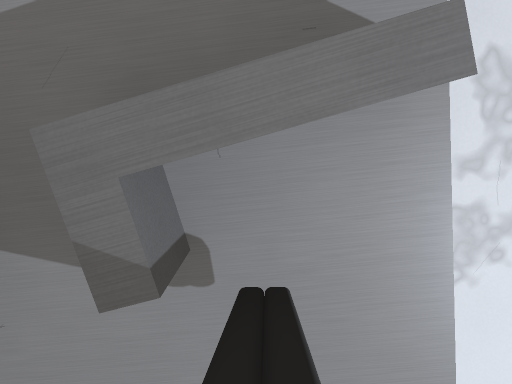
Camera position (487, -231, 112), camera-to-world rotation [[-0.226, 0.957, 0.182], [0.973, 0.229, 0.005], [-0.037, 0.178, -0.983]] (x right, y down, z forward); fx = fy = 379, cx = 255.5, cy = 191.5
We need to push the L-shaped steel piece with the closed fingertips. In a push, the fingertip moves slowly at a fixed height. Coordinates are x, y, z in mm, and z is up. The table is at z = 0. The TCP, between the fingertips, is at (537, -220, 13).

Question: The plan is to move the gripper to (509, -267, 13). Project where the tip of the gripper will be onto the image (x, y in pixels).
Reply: (117, 173)

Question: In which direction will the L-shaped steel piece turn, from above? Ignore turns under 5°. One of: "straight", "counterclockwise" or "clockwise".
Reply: clockwise
